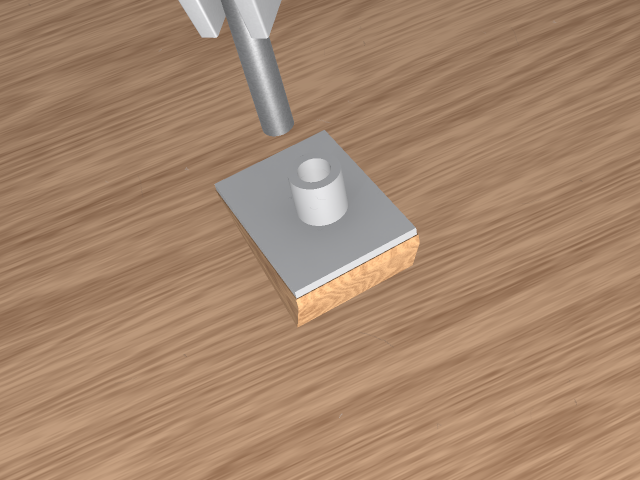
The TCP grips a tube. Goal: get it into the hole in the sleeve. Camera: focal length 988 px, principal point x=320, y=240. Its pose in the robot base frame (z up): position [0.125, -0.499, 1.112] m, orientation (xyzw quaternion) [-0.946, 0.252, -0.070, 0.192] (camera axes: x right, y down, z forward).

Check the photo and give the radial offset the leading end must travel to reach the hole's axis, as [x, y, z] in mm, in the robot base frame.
[0.6, -23.1, 9.4]
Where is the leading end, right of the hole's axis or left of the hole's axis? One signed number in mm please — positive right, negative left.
-8.8
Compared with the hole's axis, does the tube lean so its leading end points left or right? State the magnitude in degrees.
Right, 2.5 degrees
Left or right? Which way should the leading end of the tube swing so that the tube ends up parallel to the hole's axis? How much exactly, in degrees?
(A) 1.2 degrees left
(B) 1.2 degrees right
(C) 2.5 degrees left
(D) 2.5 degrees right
C
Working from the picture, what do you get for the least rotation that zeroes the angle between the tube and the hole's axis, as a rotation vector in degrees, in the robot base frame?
[2, 2, -1]
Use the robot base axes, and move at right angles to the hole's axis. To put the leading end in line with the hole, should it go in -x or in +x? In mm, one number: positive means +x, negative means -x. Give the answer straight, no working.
0.6
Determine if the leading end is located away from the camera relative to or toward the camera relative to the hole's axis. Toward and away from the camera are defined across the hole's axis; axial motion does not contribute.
Away
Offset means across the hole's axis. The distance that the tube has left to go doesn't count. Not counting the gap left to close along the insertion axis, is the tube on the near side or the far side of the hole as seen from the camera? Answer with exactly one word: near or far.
far
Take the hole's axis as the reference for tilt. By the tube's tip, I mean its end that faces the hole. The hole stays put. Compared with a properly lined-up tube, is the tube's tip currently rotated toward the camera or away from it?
The tip is rotated 1.5° toward the camera.
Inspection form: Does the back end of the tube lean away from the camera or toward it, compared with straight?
The back end leans 1.5° away from the camera.
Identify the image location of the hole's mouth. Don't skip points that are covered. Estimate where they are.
x=314, y=170
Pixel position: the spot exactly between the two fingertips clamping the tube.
x=242, y=14
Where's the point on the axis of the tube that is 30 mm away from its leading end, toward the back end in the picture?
x=257, y=59
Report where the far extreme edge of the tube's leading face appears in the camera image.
x=276, y=115
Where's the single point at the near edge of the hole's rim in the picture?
x=316, y=181
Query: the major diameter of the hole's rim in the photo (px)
34 px
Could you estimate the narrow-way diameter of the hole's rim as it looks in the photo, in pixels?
23 px
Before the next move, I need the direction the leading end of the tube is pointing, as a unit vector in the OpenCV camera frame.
[0.20, 0.68, 0.71]
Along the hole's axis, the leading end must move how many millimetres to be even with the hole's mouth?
4.2 mm
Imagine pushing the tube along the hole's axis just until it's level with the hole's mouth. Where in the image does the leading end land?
x=280, y=133
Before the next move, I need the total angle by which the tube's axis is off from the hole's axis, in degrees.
3.0 degrees
